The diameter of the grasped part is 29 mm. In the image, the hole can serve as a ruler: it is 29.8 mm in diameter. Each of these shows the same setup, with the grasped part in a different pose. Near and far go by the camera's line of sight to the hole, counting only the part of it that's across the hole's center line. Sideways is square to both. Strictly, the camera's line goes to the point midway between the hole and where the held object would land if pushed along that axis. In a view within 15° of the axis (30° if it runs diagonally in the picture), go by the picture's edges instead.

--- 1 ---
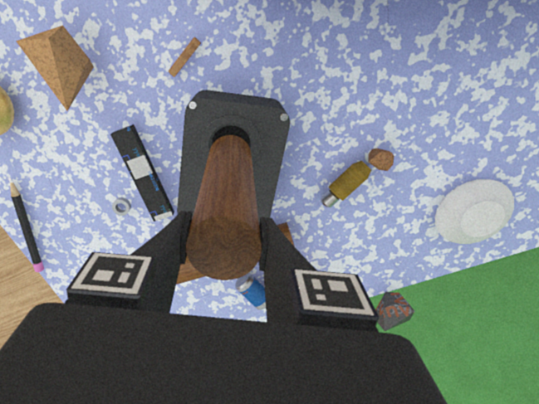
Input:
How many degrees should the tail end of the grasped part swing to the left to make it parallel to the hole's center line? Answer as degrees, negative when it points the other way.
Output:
0
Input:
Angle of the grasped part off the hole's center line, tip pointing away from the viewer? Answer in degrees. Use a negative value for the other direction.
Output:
0

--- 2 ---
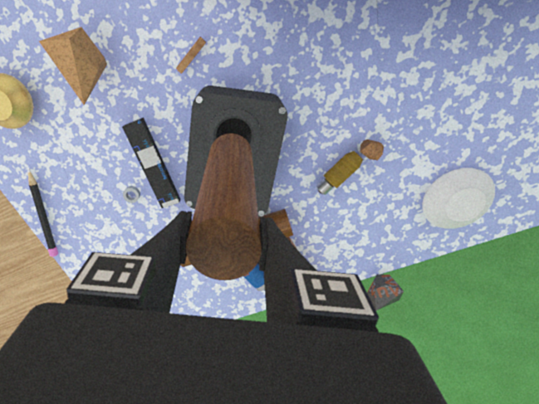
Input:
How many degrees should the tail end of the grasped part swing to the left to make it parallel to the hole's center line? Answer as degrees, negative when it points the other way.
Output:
0
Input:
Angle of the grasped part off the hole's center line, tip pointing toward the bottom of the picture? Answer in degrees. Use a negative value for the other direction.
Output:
0

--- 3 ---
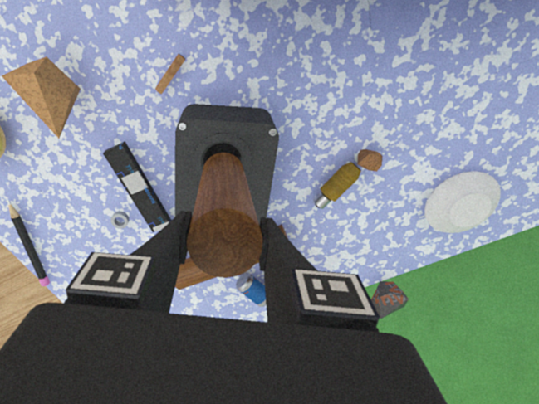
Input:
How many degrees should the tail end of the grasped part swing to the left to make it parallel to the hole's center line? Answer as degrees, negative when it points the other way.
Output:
0
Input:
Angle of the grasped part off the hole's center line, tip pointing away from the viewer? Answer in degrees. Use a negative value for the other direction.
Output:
11

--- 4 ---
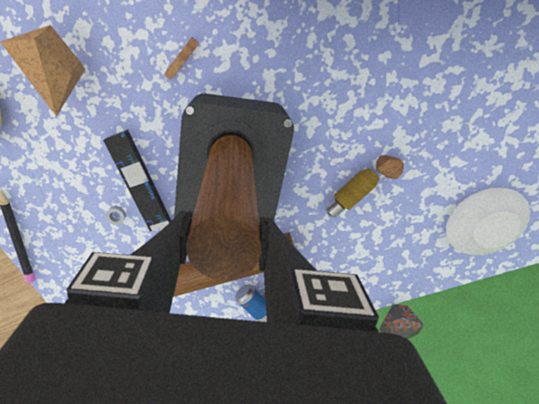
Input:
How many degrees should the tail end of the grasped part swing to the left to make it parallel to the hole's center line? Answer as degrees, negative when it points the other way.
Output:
0
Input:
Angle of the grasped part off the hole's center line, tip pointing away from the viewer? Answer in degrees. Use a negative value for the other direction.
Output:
0

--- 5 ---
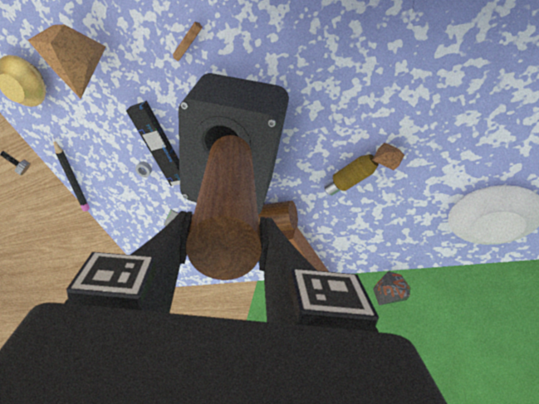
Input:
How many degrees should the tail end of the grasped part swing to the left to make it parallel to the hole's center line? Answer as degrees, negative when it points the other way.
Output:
5
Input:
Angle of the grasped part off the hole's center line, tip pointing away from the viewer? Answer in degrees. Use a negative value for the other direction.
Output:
22

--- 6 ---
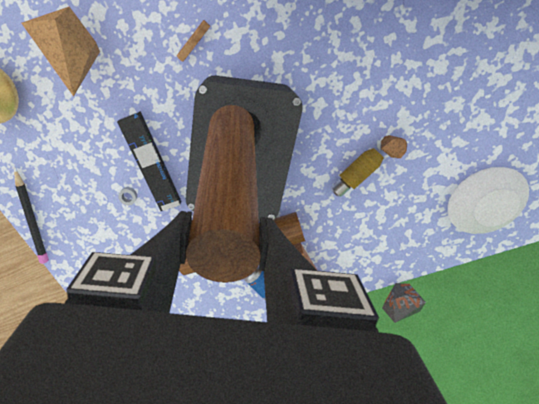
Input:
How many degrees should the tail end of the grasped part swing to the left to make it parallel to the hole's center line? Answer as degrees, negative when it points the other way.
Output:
0
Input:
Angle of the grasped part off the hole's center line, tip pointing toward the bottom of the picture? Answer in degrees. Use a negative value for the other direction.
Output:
-11

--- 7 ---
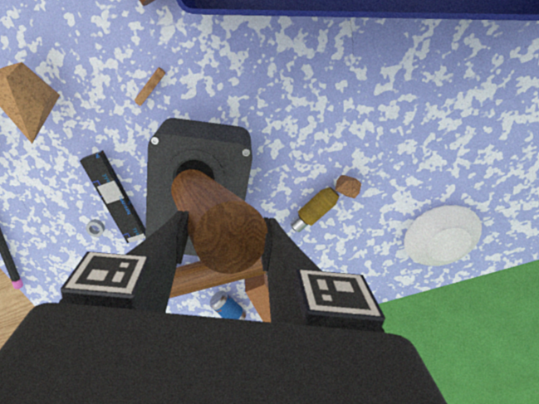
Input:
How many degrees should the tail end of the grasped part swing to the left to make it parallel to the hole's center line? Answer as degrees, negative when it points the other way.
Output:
9
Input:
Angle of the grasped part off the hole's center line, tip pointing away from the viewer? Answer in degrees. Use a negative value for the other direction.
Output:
19

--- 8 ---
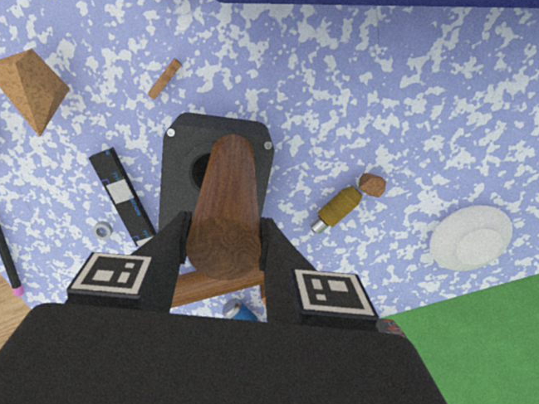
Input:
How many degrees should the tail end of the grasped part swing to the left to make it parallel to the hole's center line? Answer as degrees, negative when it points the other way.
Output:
-1
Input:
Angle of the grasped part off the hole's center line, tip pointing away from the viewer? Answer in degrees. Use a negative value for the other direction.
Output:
0
